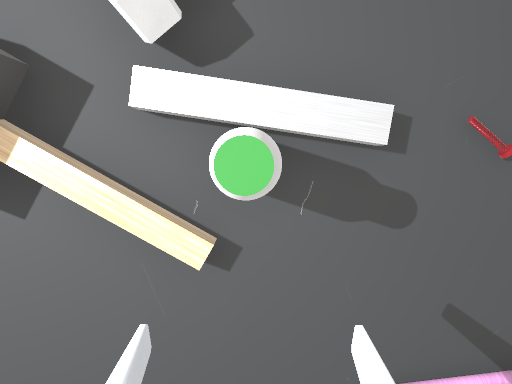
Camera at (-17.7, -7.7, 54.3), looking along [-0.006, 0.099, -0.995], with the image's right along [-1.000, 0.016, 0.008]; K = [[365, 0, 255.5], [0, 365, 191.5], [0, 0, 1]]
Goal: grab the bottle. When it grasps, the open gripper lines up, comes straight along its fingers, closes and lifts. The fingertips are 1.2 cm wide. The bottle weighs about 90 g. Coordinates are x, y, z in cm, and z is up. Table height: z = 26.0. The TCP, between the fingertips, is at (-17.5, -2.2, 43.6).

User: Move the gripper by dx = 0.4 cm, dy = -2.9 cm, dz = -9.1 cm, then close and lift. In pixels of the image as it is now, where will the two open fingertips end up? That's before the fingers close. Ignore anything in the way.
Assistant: (187, 203) and (301, 204)

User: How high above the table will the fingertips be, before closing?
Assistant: 8.6 cm

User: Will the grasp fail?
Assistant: Yes

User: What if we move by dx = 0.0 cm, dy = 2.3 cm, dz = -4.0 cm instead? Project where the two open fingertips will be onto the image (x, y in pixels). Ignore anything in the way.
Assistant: (179, 339) and (326, 340)

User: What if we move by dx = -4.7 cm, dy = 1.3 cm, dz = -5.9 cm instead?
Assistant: (286, 298) and (418, 298)

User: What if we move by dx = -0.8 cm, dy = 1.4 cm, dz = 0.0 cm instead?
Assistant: (177, 378) and (377, 379)

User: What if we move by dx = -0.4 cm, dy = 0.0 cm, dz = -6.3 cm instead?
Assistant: (195, 270) and (325, 271)
